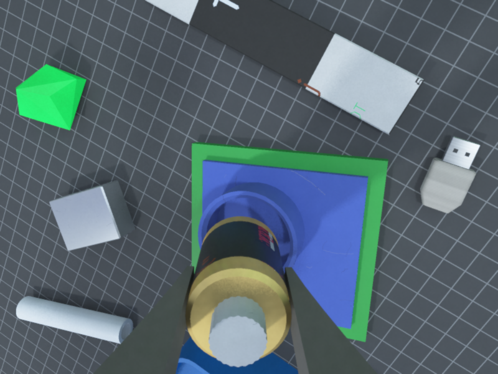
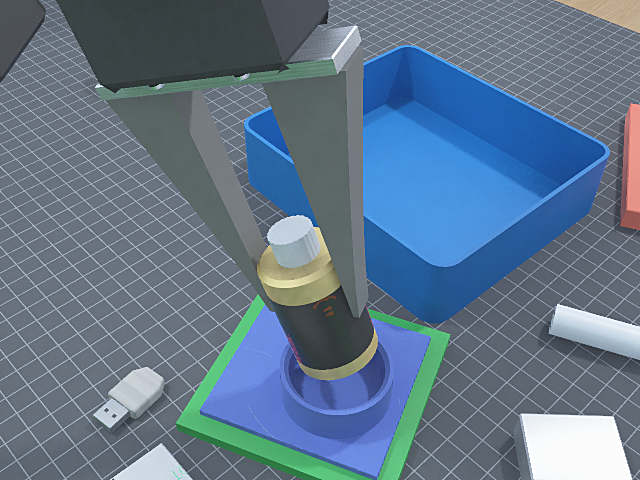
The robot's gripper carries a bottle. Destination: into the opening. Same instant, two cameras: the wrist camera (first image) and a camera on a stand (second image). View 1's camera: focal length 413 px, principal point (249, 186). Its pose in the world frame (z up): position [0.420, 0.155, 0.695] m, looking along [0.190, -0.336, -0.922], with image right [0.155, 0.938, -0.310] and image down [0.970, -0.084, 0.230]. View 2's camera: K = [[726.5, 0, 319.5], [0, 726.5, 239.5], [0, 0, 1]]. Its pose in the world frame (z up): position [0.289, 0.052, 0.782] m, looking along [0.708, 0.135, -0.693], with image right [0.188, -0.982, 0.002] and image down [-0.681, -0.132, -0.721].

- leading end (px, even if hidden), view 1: (240, 251)
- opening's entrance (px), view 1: (245, 241)
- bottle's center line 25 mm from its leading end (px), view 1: (239, 275)
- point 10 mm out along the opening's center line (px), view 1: (239, 249)
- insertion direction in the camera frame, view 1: [0.31, -0.23, 0.92]
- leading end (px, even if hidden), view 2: (338, 351)
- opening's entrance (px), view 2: (336, 365)
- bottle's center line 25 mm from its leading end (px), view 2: (322, 311)
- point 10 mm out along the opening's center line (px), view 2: (337, 352)
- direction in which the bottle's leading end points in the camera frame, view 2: [0.29, 0.77, 0.57]
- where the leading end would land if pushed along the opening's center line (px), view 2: (338, 362)
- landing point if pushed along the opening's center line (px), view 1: (245, 245)
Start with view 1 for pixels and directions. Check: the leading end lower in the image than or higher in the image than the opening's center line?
lower
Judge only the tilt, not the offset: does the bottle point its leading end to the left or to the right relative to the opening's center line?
left
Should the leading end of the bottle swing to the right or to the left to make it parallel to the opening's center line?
right
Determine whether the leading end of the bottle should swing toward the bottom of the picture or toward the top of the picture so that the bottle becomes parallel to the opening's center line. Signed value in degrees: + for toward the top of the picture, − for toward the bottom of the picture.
-1
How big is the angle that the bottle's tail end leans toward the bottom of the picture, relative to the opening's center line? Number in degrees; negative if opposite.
1
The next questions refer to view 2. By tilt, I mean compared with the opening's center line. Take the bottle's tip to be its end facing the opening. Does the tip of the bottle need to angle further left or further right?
Further left
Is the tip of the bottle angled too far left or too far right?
Too far right
